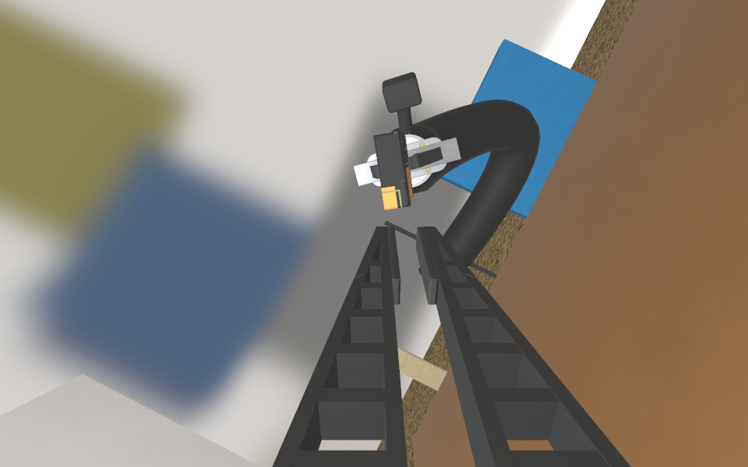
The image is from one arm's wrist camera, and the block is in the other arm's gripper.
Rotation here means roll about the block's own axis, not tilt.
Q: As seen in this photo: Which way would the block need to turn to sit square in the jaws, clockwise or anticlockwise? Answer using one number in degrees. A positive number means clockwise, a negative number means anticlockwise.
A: -6
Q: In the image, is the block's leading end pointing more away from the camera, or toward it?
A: Toward
